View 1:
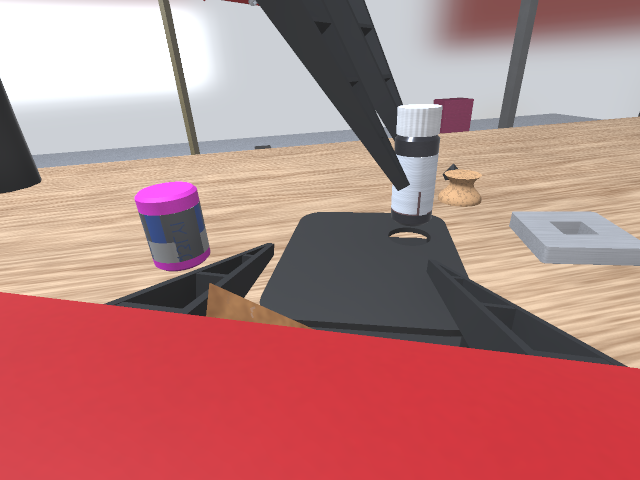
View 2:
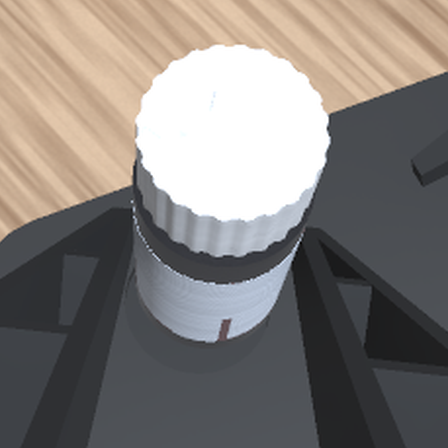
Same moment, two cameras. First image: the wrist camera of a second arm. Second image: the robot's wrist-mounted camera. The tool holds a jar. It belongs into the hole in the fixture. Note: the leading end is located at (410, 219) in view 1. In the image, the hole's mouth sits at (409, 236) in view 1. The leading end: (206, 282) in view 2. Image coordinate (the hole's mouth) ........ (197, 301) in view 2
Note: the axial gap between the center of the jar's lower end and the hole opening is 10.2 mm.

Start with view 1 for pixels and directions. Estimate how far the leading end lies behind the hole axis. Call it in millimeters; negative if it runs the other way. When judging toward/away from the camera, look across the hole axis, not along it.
-0.9

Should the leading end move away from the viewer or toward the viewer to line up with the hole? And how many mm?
away, 0.9 mm
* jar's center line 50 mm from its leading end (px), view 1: (418, 121)
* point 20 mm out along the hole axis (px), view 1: (412, 201)
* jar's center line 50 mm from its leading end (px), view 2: (228, 154)
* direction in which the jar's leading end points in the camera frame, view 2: [0.03, 0.36, 0.93]
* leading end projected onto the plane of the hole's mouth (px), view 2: (203, 300)
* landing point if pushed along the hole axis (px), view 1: (409, 236)

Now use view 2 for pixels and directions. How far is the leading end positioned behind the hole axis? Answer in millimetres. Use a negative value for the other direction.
+0.3
